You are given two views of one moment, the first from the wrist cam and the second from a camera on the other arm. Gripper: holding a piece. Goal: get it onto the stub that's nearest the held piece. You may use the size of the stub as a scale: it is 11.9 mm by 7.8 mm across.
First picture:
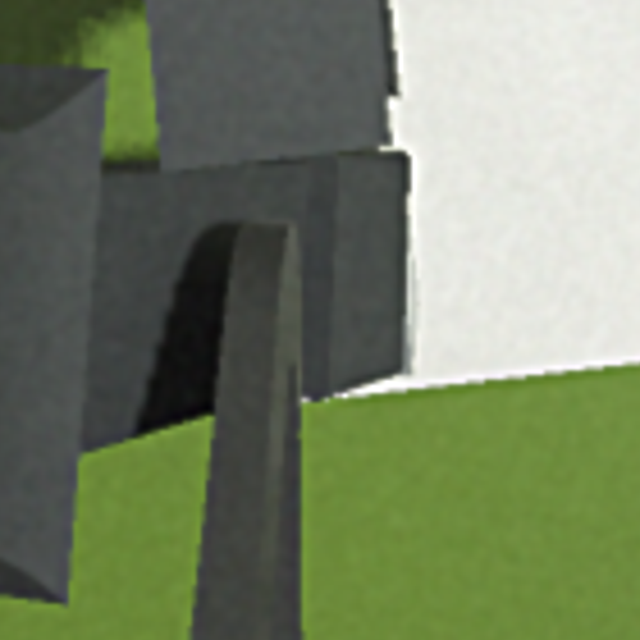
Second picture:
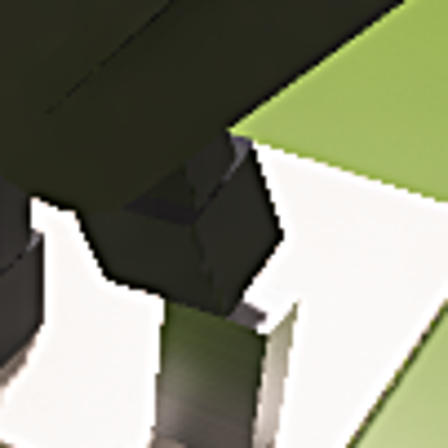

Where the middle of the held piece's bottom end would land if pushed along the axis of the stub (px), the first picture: [339, 244]
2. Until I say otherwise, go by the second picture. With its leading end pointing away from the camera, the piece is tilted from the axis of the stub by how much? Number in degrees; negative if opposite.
13
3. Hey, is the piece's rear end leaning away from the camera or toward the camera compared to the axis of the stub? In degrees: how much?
Toward, 13°
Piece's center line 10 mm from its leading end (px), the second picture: [166, 192]
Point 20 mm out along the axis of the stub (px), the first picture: [338, 389]
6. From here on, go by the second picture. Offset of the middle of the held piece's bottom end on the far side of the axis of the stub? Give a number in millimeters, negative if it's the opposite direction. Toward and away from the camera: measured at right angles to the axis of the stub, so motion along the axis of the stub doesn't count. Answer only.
1.0
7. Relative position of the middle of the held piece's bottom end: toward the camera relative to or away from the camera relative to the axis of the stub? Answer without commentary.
Away
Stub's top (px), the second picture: [231, 295]
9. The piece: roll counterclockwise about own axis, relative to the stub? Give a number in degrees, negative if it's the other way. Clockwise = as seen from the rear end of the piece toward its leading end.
-6
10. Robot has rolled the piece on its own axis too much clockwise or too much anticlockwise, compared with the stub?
clockwise
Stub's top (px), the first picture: [354, 301]
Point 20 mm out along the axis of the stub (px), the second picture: [252, 128]
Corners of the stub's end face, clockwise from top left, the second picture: [197, 258], [300, 295], [268, 334], [163, 295]
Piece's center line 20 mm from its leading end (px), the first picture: [215, 278]
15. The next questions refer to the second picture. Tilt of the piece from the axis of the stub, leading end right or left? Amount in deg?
Right, 19°
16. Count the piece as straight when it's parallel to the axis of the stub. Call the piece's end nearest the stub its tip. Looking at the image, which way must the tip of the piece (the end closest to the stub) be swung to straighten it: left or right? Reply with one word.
left
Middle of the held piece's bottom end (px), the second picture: [193, 258]
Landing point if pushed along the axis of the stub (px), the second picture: [191, 285]
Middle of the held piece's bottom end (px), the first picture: [336, 256]
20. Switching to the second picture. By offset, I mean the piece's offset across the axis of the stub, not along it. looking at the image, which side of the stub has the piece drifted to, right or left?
left
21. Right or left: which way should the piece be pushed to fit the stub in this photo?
It should be pushed to the right.
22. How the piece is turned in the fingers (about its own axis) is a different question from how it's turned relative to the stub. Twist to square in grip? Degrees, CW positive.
-2°
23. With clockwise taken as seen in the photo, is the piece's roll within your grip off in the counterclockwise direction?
No
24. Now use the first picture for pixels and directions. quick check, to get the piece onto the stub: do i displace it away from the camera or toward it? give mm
away from the camera, 3.9 mm
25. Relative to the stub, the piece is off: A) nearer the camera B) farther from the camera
A
